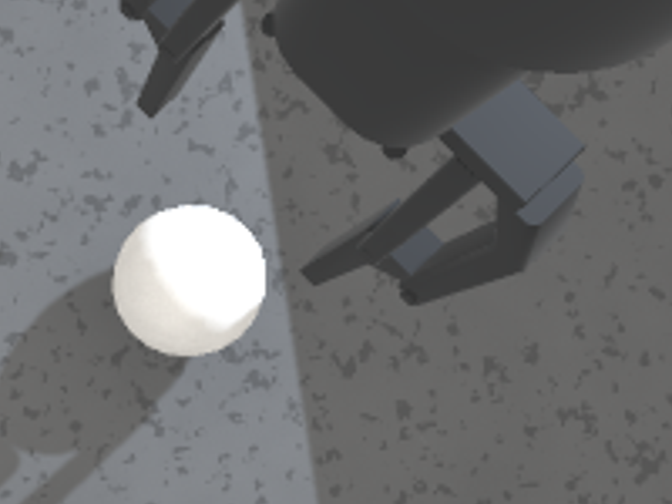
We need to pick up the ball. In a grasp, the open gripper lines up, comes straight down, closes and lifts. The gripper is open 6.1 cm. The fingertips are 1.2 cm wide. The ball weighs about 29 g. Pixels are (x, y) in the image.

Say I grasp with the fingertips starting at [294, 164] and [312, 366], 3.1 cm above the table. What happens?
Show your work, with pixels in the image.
Way in: clear.
Between the pads: nothing. They close 0.6 cm to the side of it.
Answer: The fingers miss it, and close on air.
